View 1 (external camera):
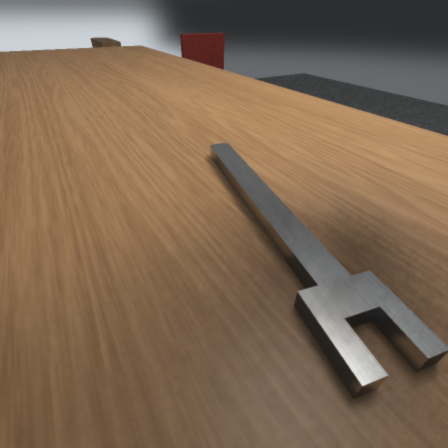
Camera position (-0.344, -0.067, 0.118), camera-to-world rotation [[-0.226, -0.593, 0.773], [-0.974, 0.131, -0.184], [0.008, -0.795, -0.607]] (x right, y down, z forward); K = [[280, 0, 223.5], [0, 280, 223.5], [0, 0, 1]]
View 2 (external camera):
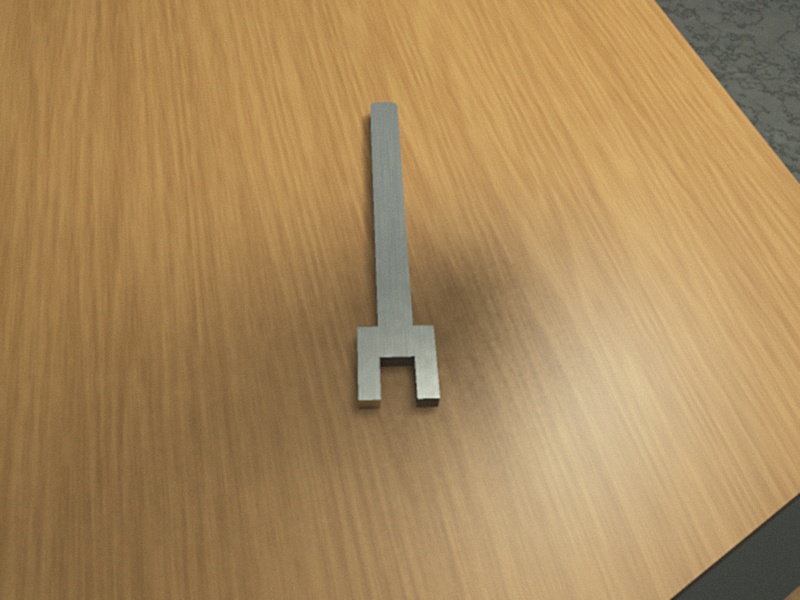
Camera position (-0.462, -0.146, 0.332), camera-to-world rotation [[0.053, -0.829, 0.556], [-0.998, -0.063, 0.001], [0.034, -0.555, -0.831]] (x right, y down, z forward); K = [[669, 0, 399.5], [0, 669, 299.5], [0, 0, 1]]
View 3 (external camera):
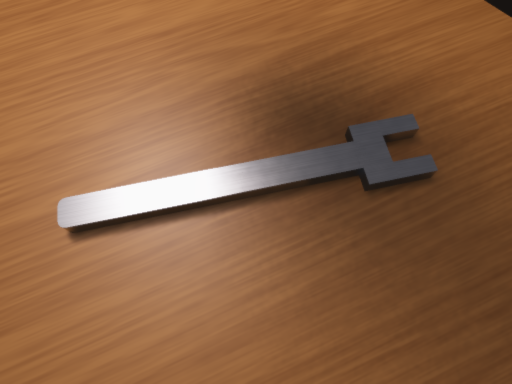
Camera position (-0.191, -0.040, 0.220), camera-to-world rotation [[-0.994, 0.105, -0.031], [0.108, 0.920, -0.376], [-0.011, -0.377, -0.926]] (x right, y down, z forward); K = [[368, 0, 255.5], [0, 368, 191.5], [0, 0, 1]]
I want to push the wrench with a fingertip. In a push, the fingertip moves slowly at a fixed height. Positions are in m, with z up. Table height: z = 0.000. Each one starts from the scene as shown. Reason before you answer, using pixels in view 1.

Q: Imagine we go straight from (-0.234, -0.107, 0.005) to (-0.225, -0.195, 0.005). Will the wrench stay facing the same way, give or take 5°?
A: Center of mass: (276, 220)
Path: (245, 258) to (370, 228)
Looking along the push, its line passes 0.026 m right of the center of mass.
Pushing on the right turns it counterclockwise.
Answer: No

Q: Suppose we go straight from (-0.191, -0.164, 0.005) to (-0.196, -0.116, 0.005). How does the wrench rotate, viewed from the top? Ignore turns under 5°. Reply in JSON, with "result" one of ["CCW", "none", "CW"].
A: Center of mass: (276, 220)
Path: (304, 204) to (242, 217)
Looking along the push, its line passes 0.011 m right of the center of mass.
Pushing on the right turns it counterclockwise.
Answer: {"result": "CCW"}

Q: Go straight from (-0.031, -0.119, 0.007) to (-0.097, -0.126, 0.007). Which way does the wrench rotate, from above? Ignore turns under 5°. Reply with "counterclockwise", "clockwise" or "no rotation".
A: Center of mass: (276, 220)
Path: (205, 132) to (224, 155)
The line of the push goes through the center of mass.
That leaves almost no lever to turn it.
Answer: no rotation

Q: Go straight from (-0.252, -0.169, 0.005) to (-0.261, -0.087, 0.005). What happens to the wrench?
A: Center of mass: (276, 220)
Path: (361, 263) to (223, 302)
Looking along the push, its line passes 0.051 m left of the center of mass.
Pushing on the left turns it clockwise.
Answer: It slides, and turns clockwise by about 30° (seen from above).

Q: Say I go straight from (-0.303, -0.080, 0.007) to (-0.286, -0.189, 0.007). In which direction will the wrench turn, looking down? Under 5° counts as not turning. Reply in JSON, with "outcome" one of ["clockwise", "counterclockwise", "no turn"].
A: Center of mass: (276, 220)
Path: (230, 396) to (440, 302)
Looking along the push, its line passes 0.089 m right of the center of mass.
Pushing on the right turns it counterclockwise.
Answer: {"outcome": "counterclockwise"}
